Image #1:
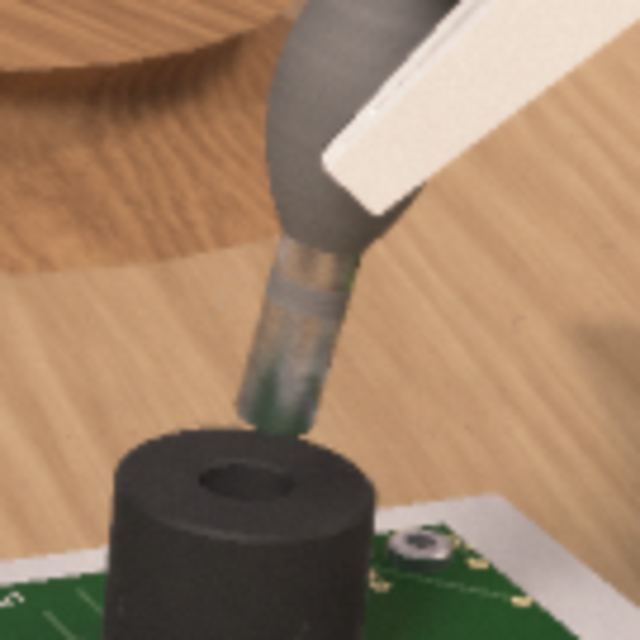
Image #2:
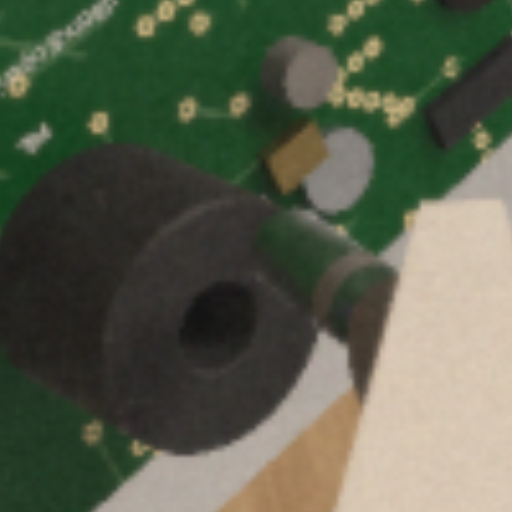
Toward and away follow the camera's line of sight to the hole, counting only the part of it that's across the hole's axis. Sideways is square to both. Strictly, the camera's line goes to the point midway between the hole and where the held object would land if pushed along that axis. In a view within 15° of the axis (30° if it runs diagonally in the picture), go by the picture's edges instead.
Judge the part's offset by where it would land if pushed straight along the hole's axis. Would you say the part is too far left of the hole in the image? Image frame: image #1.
No
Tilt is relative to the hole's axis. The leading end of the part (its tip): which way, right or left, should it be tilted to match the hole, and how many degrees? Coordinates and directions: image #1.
Right, 10°
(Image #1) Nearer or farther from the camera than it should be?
nearer
